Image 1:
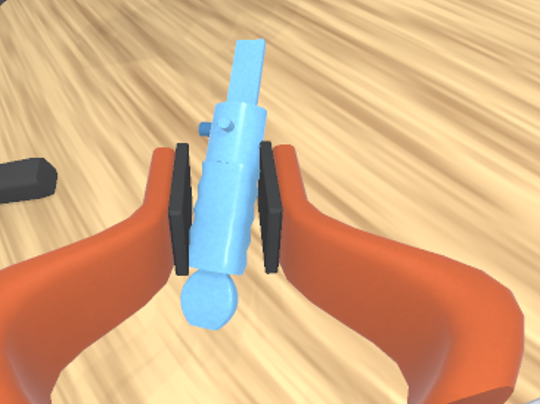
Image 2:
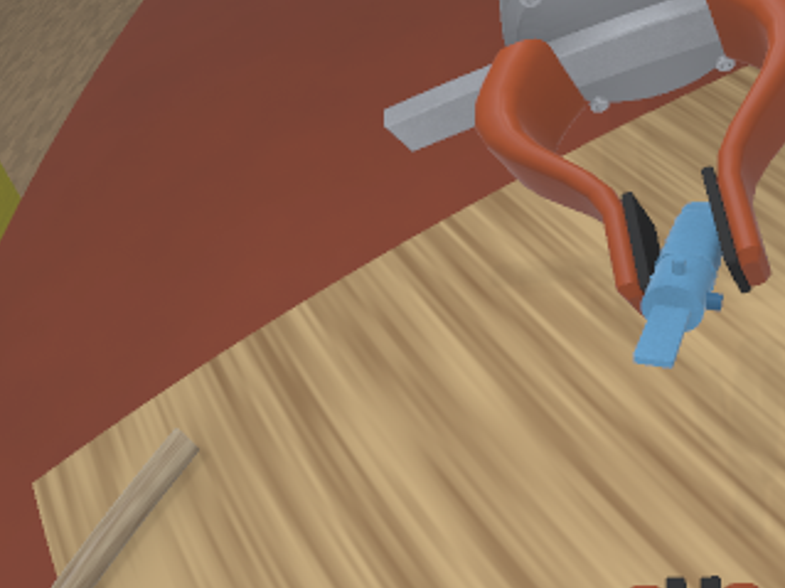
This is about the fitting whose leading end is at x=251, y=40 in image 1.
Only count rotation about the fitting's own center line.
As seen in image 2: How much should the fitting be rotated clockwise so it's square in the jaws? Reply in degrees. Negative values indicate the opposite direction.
-22
